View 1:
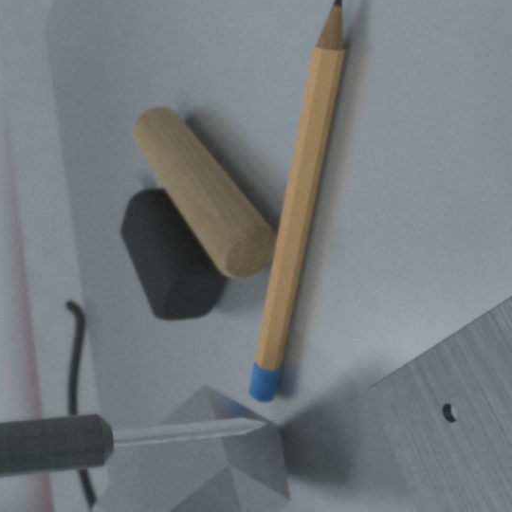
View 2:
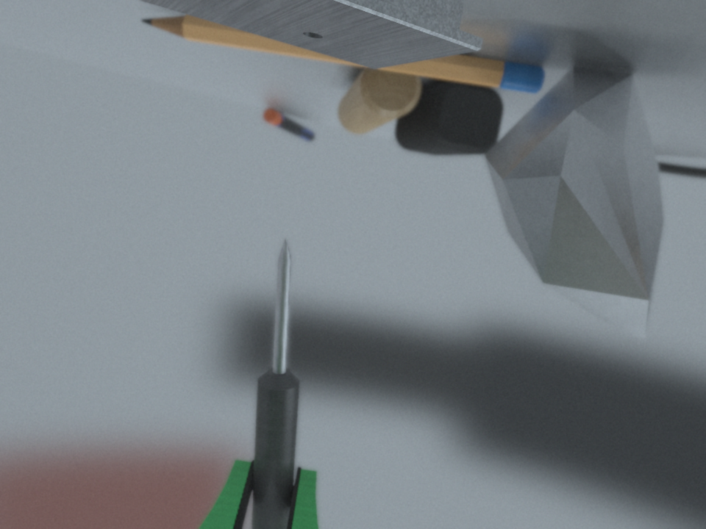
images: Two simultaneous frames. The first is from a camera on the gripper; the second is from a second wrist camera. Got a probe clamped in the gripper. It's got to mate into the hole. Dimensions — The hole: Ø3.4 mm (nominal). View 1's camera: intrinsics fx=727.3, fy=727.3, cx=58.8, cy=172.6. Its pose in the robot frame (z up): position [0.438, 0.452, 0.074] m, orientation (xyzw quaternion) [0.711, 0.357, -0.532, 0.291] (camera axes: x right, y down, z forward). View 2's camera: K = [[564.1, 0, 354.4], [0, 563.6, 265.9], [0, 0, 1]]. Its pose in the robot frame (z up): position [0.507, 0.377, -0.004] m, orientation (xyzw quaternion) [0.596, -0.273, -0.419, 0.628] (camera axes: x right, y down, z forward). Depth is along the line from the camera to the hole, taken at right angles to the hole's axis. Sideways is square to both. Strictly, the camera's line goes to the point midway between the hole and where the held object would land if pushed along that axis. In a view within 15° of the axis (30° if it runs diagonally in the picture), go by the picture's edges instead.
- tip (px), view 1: [265, 423]
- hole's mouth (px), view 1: [449, 413]
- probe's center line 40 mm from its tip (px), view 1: [37, 445]
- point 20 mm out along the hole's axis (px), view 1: [356, 426]
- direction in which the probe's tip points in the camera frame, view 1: [0.99, -0.05, 0.12]
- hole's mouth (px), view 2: [312, 35]
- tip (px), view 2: [285, 238]
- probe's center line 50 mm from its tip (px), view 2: [274, 468]
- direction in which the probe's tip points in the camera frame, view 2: [0.08, -0.96, -0.26]
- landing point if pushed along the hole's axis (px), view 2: [313, 40]
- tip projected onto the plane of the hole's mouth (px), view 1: [436, 399]
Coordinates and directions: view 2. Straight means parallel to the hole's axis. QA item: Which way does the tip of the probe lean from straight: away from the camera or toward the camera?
The tip leans 7° toward the camera.
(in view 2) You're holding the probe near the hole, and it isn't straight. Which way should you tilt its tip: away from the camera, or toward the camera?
away
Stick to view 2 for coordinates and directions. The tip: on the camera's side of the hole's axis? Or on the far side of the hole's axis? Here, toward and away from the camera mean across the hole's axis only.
far side
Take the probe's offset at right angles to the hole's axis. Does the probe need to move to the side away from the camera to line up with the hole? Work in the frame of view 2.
No
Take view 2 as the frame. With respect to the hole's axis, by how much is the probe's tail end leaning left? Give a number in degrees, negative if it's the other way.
-5
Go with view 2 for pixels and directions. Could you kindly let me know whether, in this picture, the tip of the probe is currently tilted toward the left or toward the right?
The tip is tilted toward the left.
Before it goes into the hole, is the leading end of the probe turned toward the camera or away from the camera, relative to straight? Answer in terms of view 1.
toward
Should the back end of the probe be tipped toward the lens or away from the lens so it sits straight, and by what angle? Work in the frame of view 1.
Toward the lens, 8°
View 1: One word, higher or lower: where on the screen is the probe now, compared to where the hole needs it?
higher
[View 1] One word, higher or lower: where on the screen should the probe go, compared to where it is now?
lower
